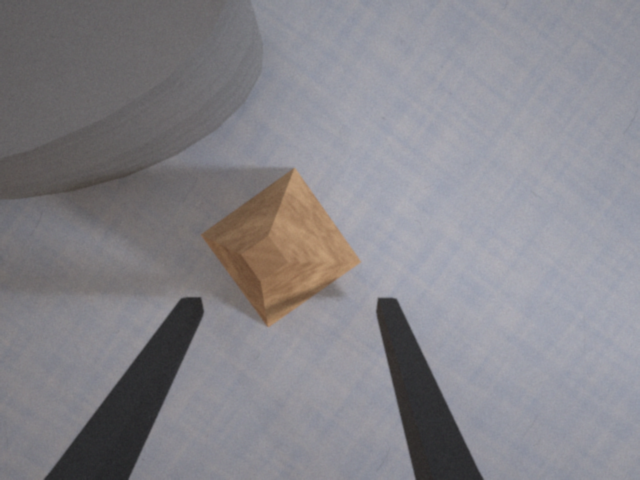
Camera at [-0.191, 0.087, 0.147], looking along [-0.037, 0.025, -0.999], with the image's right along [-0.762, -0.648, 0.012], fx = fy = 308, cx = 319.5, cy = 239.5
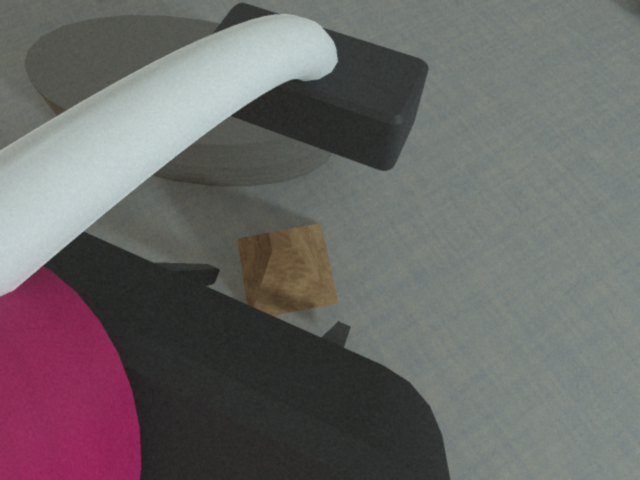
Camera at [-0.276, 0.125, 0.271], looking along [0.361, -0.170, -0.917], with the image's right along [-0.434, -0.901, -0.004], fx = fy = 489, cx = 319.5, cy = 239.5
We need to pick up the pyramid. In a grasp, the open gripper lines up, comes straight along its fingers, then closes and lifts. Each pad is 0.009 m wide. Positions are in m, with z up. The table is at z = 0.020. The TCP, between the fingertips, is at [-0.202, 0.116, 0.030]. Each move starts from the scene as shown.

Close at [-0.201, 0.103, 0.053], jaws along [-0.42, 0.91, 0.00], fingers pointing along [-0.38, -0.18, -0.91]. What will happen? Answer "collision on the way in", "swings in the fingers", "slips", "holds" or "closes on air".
slips

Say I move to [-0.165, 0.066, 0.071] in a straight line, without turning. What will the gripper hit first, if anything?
Nothing
